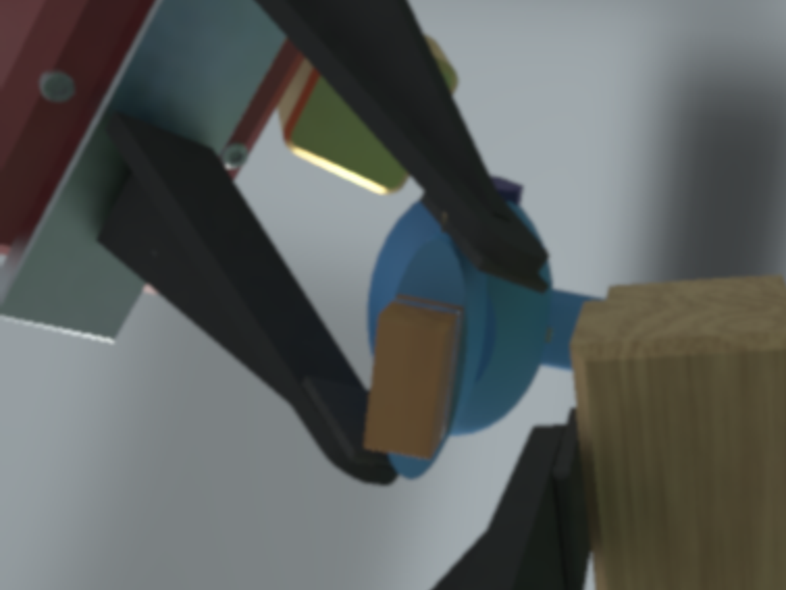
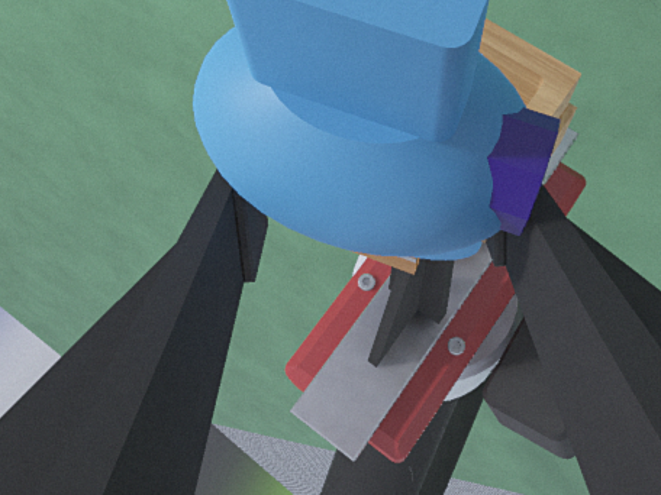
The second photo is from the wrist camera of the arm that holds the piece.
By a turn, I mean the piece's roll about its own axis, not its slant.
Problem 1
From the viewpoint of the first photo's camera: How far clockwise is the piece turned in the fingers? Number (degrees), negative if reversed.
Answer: -24.5
